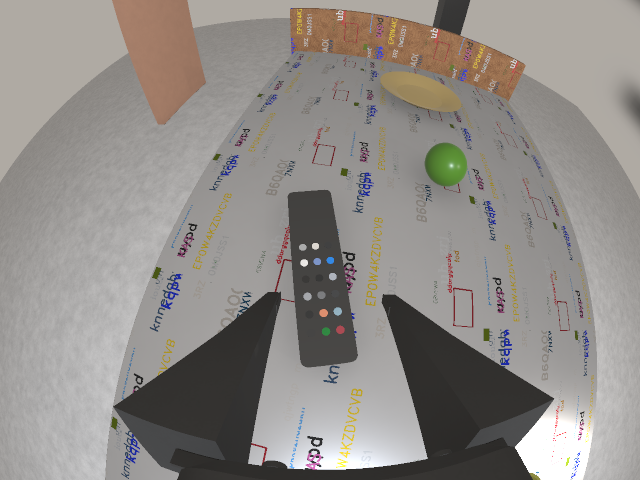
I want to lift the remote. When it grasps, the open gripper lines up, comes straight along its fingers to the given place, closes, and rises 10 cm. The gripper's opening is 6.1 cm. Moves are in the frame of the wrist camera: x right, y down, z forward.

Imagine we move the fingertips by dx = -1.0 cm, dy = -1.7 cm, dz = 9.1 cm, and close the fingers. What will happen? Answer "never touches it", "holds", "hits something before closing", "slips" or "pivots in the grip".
holds

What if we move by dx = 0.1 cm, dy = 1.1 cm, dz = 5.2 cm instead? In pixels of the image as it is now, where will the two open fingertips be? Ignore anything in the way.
[292, 294] and [368, 296]

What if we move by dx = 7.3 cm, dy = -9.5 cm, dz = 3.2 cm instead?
[386, 157] and [456, 166]

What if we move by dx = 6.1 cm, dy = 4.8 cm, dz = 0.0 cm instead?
[378, 365] and [458, 357]

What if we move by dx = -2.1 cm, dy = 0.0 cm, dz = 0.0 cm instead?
[247, 294] and [347, 299]
